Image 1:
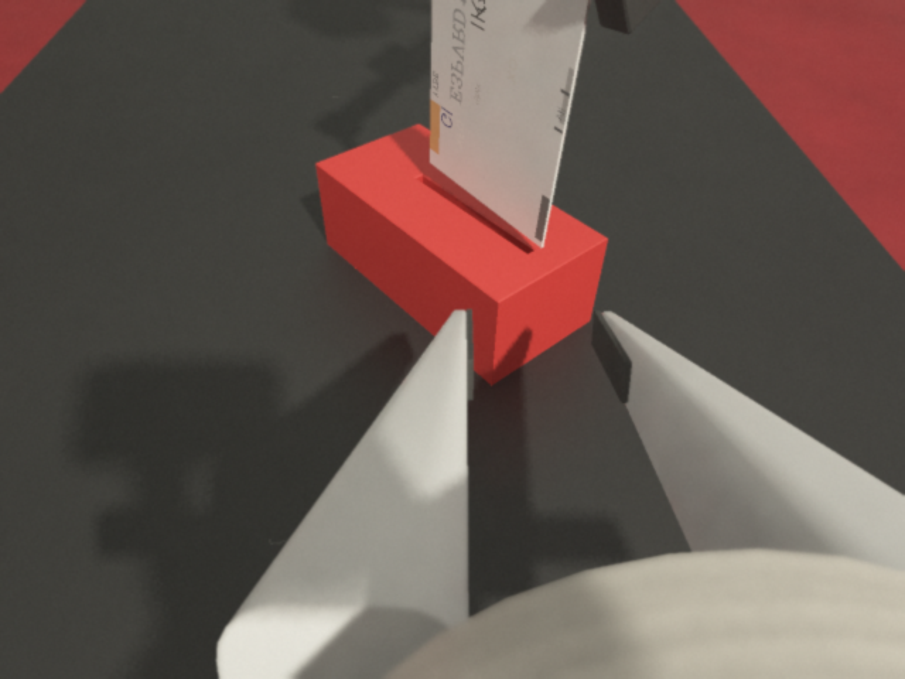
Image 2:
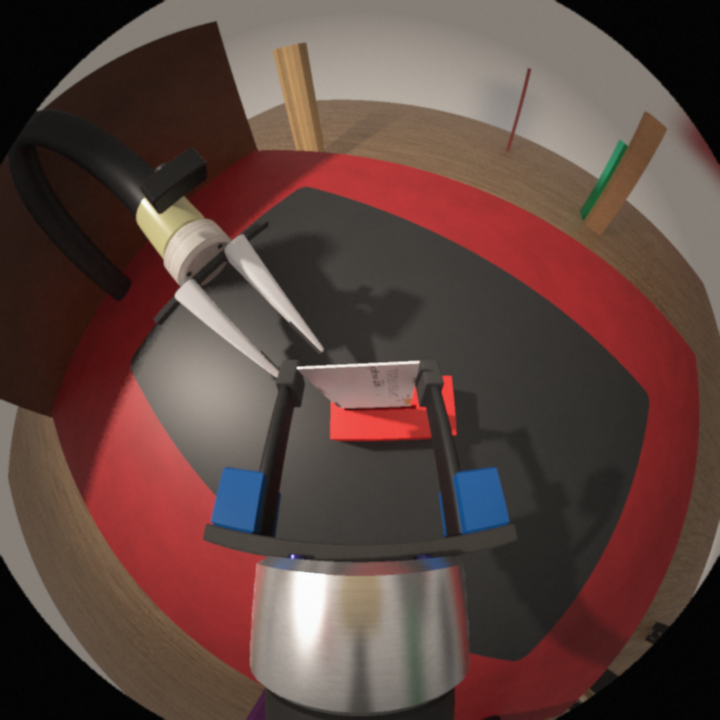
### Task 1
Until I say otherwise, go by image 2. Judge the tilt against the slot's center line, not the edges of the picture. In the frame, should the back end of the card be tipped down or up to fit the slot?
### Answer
down

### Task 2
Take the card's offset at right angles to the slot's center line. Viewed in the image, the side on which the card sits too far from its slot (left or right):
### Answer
Left

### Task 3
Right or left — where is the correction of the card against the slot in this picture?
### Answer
Right

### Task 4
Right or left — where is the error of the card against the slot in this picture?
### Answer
Left

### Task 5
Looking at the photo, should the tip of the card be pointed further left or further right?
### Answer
It should be pointed further left.

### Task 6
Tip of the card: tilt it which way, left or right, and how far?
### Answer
4.7° to the left
